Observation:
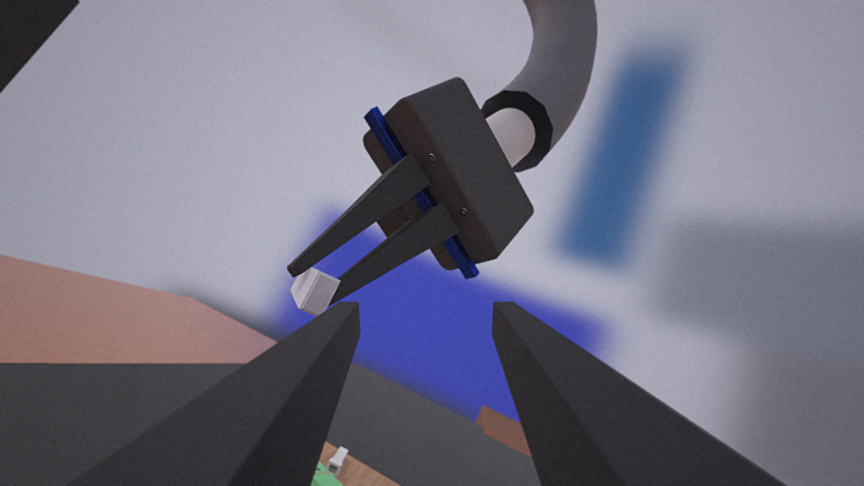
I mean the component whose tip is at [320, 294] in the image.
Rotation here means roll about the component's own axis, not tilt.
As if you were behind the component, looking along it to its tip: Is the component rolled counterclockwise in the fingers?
no
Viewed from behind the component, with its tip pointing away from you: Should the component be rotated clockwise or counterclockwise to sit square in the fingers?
counterclockwise
